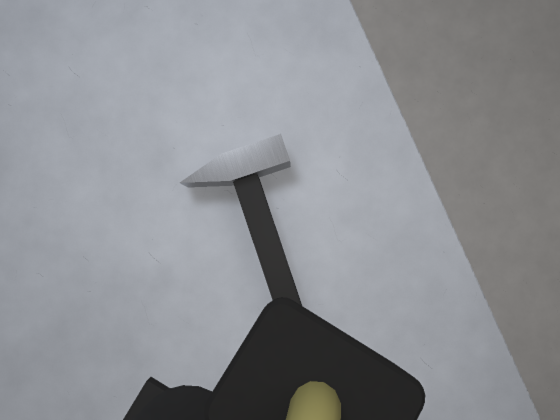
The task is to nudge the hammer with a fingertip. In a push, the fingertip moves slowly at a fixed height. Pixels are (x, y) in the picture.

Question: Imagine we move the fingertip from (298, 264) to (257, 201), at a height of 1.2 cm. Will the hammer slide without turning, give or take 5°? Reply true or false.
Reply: false
